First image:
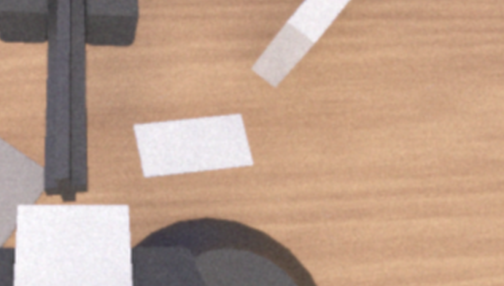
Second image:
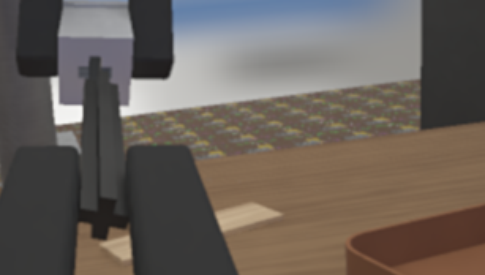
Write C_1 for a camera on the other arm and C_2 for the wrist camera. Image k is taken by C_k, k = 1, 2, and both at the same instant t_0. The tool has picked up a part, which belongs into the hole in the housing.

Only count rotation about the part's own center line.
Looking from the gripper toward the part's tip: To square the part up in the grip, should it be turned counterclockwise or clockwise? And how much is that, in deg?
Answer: 12° counterclockwise
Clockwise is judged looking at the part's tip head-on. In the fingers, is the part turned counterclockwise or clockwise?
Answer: counterclockwise
